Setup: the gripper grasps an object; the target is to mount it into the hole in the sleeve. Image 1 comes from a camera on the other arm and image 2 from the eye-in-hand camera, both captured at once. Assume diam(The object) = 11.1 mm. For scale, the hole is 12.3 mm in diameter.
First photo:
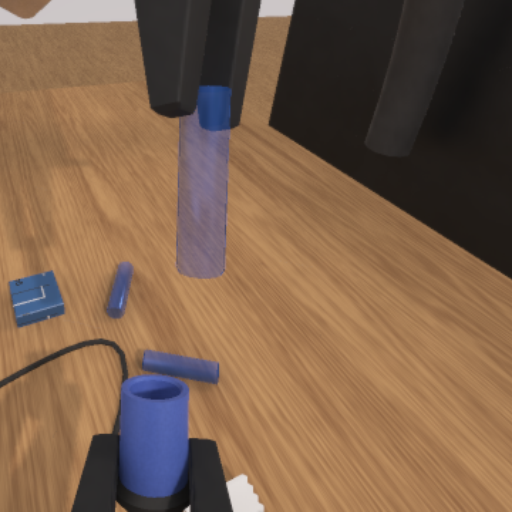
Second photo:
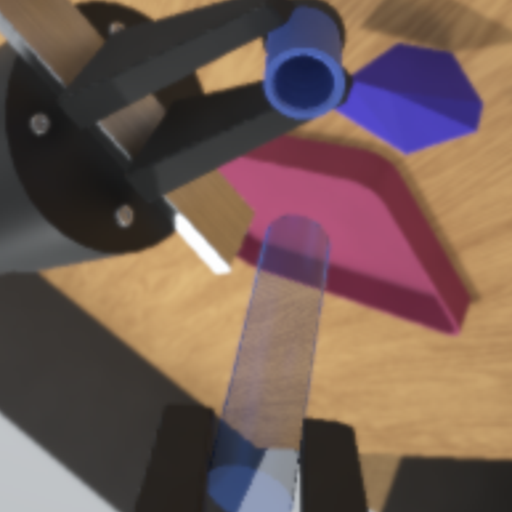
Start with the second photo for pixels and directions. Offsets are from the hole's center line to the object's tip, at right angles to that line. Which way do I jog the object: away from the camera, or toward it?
toward

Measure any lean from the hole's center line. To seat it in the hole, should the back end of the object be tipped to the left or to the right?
right

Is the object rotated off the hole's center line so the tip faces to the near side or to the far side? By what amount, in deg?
Near side, 6.4 degrees

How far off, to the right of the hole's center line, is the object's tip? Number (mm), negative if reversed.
-1
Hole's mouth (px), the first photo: (155, 387)
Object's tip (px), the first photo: (200, 271)
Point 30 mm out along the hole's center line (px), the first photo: (157, 260)
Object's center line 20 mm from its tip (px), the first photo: (202, 184)
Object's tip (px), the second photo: (298, 236)
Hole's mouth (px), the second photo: (304, 83)
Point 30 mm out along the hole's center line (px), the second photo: (305, 177)
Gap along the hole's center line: 29 mm
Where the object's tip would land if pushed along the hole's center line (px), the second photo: (298, 139)
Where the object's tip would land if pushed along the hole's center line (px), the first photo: (199, 405)
